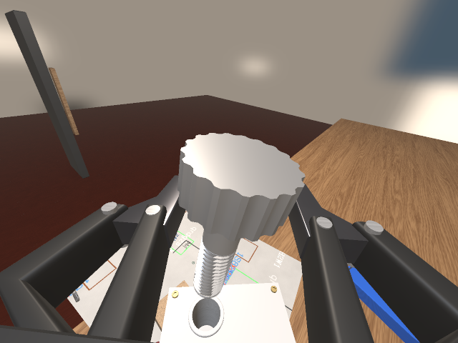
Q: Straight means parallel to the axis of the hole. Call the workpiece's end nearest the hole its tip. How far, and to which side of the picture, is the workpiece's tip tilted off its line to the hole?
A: 7.6° to the left
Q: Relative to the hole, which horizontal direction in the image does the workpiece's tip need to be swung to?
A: Right
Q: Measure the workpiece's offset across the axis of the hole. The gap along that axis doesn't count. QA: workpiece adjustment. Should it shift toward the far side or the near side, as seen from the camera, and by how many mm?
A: Near side, 4.5 mm
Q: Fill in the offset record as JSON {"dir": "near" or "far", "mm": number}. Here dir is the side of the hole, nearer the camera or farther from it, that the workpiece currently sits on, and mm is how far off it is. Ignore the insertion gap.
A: {"dir": "far", "mm": 4.5}
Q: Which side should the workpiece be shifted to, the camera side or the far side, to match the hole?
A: The camera side, 4.5 mm.
